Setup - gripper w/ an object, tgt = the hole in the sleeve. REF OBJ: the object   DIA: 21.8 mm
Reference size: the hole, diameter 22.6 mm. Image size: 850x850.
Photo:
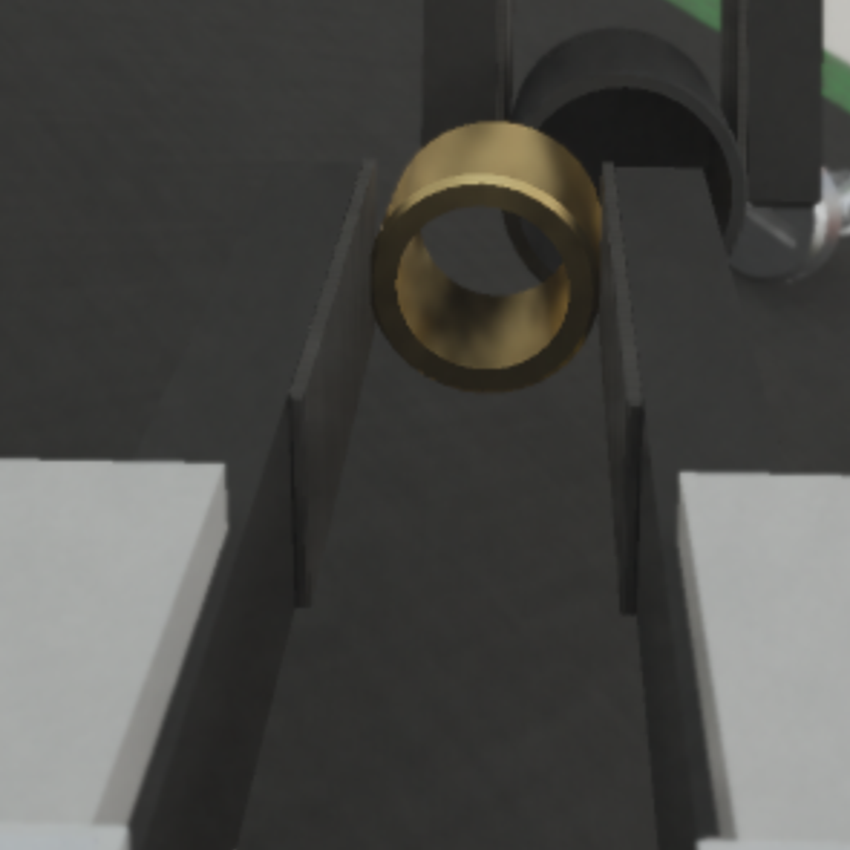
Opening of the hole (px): (623, 193)
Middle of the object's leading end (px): (496, 222)
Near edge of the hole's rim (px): (626, 87)
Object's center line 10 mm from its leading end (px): (486, 267)
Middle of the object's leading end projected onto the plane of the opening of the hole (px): (497, 216)
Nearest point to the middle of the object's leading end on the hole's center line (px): (624, 199)
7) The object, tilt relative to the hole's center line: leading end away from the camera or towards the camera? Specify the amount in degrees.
Towards, 5.9 degrees
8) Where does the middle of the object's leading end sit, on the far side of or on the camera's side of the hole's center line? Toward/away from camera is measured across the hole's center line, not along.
Far side
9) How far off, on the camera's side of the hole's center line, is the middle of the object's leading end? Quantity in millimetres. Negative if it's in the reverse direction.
-2.9
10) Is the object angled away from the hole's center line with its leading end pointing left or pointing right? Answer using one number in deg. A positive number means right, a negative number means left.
1.8
